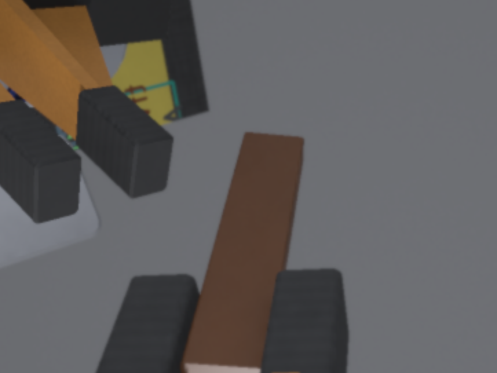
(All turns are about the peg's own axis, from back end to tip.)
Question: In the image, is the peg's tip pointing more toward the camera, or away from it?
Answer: away

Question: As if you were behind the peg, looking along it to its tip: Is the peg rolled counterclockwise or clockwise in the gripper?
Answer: clockwise

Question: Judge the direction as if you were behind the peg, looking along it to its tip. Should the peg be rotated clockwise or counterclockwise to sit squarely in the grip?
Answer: counterclockwise

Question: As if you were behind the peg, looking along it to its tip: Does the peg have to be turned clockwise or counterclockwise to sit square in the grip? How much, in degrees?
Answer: counterclockwise, 9 degrees

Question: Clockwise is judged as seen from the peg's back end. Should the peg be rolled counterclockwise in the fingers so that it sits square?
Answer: yes
